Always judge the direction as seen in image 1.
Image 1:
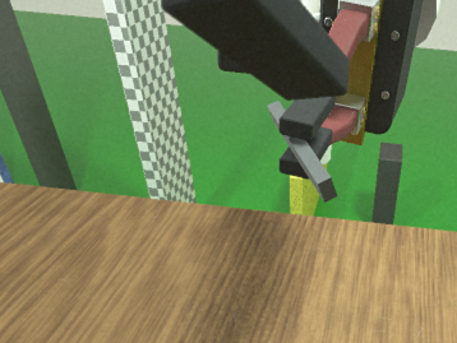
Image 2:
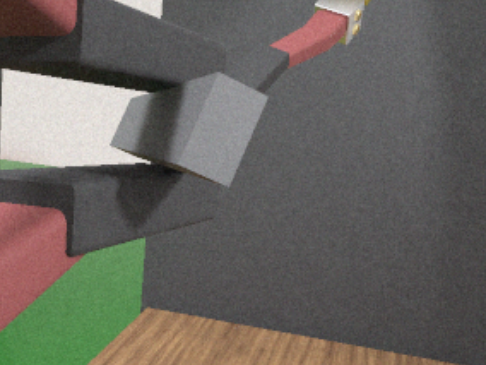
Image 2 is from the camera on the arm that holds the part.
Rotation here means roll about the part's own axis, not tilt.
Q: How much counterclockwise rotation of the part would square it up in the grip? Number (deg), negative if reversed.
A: -21
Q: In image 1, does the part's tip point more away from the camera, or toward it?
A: Toward
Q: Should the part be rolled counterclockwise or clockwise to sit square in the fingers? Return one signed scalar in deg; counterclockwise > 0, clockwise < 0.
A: -21
